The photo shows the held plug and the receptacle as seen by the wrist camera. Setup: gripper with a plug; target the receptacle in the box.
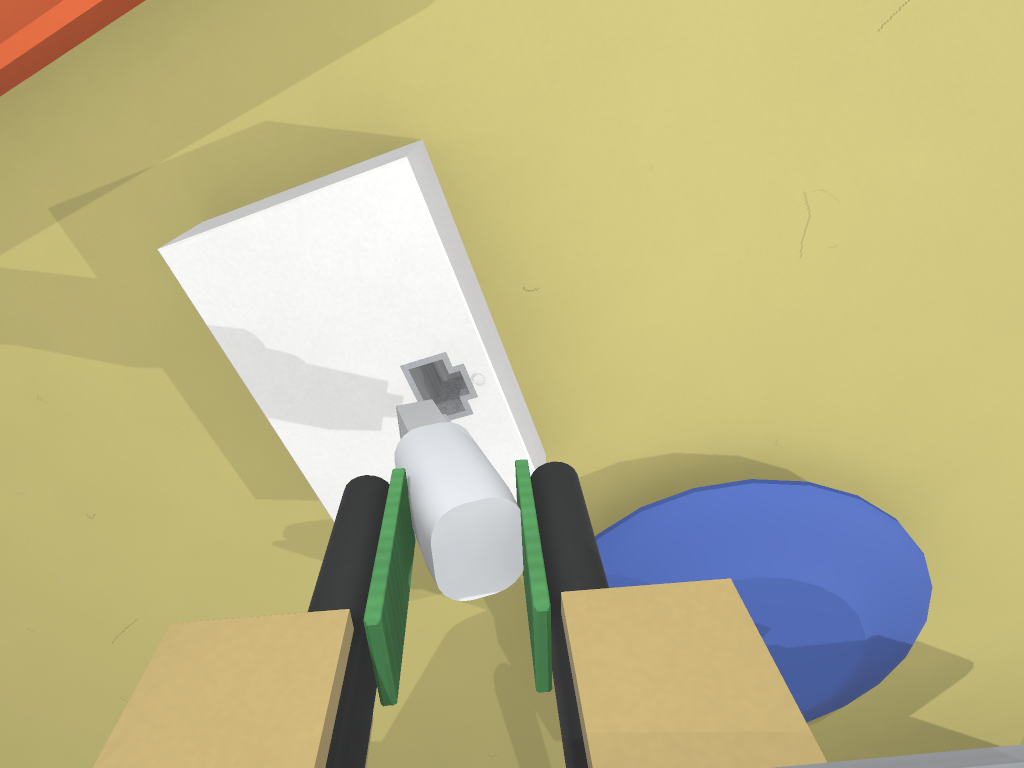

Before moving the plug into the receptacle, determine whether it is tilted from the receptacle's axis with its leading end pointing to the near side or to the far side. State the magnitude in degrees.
17.0° to the far side
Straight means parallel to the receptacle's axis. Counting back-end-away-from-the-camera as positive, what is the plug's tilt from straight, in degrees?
-17.0 degrees
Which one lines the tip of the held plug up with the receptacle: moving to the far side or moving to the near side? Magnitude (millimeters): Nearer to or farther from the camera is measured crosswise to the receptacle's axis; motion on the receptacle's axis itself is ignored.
5.0 mm to the near side
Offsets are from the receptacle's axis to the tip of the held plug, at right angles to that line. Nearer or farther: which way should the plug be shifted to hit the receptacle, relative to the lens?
Nearer
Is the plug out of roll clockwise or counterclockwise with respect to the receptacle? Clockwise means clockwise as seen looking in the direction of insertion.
clockwise
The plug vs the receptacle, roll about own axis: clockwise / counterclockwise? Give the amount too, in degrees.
16.7° clockwise
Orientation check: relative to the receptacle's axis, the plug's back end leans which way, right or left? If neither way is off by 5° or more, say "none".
right
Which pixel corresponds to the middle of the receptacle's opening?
(437, 390)
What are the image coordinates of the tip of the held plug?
(417, 431)
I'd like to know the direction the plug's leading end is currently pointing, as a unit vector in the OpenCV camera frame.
[-0.33, -0.30, 0.90]
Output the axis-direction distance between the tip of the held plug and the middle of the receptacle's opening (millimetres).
7.4
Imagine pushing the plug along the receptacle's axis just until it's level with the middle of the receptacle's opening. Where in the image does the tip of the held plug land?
(423, 409)
